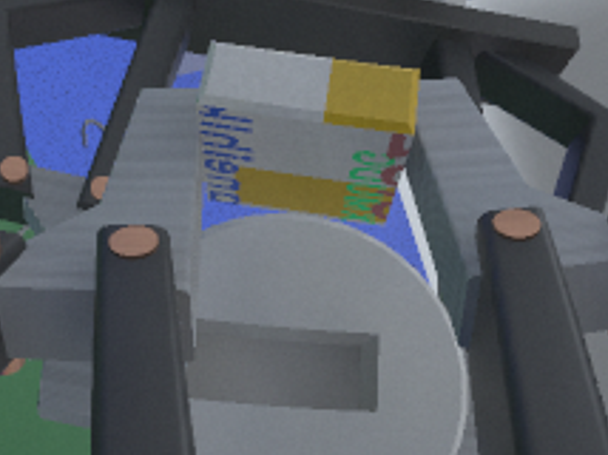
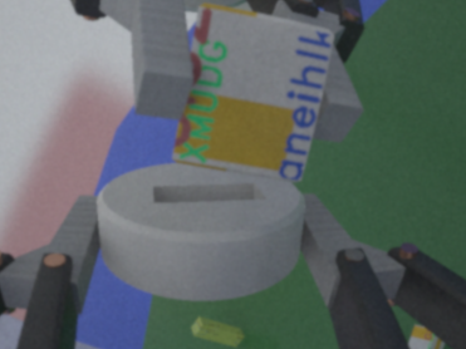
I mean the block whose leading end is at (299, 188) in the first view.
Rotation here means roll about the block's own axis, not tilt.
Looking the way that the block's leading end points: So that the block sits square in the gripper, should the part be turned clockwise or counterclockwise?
counterclockwise

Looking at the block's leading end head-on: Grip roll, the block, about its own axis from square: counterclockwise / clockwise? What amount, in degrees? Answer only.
12 degrees counterclockwise

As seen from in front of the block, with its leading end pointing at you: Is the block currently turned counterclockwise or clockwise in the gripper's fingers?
counterclockwise
